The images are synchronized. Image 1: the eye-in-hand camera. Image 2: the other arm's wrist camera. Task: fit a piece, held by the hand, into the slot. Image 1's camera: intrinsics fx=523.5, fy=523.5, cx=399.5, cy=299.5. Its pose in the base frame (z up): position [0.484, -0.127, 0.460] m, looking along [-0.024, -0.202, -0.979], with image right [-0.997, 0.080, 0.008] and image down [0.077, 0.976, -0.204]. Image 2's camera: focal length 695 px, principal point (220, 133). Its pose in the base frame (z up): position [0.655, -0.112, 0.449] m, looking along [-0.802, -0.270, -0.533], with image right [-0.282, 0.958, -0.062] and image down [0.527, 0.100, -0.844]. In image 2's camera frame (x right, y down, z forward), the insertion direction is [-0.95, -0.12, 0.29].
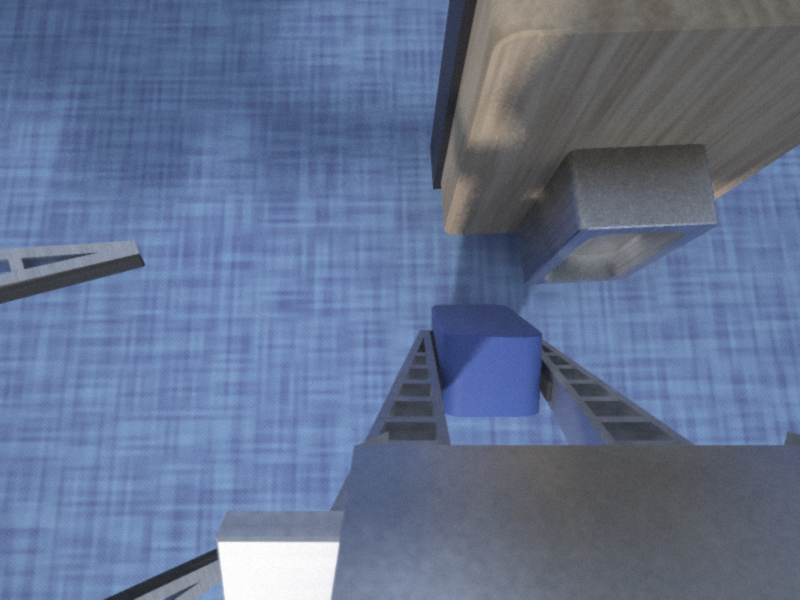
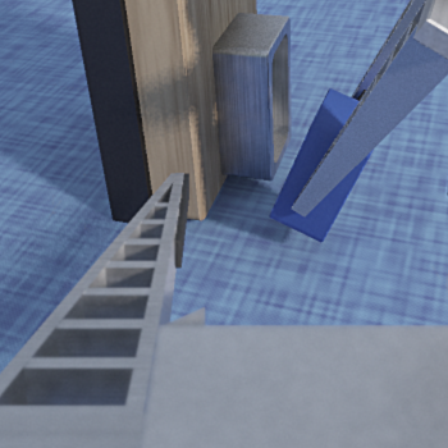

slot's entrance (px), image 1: (605, 259)
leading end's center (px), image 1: (479, 317)
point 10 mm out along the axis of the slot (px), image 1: (609, 292)
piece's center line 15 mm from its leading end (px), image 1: (478, 368)
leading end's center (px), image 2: (298, 154)
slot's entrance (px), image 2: (280, 99)
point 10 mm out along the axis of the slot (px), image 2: (305, 102)
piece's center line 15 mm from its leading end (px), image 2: (337, 172)
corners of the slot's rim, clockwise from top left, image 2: (287, 29), (289, 134), (274, 168), (271, 58)
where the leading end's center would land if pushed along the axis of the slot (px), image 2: (254, 148)
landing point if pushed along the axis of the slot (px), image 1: (475, 264)
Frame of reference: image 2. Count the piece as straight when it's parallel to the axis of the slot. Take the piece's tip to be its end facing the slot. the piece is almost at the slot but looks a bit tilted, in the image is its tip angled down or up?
its tip is angled up.
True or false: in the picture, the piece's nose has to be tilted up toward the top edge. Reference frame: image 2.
False
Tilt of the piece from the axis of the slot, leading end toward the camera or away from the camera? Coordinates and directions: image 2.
toward
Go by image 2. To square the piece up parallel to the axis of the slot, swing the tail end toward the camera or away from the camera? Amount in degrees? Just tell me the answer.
9° toward
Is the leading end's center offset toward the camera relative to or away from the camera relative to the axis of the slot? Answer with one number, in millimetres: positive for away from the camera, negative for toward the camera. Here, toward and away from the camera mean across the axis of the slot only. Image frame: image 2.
-34.0
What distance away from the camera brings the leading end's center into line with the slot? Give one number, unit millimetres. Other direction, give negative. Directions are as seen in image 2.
34.0
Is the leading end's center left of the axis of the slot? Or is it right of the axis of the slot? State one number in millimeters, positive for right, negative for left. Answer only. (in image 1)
-36.9
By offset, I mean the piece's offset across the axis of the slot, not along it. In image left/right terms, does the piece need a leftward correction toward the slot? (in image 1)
No
